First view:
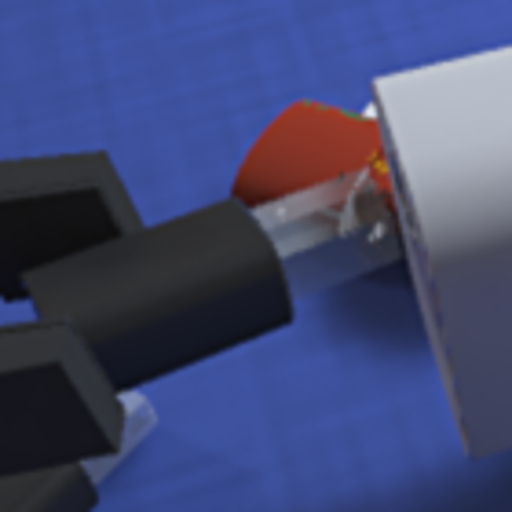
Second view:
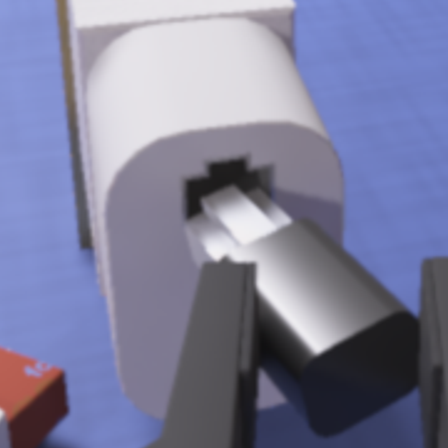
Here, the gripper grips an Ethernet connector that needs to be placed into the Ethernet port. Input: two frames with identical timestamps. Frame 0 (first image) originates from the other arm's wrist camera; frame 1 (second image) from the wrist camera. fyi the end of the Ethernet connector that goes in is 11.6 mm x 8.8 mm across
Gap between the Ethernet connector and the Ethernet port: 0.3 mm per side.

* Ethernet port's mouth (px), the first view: (403, 198)
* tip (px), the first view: (379, 213)
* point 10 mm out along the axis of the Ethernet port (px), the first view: (322, 218)
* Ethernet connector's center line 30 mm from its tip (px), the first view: (144, 305)
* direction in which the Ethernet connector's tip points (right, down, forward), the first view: [0.84, -0.37, 0.41]
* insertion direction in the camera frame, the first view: [0.95, -0.26, 0.20]
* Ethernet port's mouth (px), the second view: (228, 194)
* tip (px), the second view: (225, 223)
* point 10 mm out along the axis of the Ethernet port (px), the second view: (240, 233)
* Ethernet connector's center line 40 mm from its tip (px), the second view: (362, 369)
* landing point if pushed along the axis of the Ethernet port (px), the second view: (221, 210)
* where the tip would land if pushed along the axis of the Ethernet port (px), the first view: (404, 207)

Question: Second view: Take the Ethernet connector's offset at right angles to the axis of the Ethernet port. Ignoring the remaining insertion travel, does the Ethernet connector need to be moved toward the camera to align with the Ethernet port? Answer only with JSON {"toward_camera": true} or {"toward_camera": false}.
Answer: {"toward_camera": true}

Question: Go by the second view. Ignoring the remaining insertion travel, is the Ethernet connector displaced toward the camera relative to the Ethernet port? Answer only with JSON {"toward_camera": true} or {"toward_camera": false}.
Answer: {"toward_camera": false}

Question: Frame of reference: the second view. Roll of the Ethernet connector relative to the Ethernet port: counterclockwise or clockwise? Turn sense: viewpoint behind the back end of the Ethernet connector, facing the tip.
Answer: counterclockwise

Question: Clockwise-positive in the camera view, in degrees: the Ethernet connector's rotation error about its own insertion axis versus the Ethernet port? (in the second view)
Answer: -9.6°

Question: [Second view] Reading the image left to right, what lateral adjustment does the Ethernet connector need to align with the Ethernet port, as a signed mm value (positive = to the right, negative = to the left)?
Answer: +2 mm

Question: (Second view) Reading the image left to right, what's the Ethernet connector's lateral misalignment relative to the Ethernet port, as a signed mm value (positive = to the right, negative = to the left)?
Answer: -2 mm

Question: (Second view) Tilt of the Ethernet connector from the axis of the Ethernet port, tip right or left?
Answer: left

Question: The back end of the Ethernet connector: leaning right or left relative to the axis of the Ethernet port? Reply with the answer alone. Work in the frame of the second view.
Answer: right

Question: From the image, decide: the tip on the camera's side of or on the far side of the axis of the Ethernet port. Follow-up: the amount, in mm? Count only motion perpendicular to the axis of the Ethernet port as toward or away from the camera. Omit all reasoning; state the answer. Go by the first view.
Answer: far side, 3 mm

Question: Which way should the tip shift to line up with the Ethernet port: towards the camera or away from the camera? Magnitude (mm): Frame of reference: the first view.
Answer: towards, 3 mm
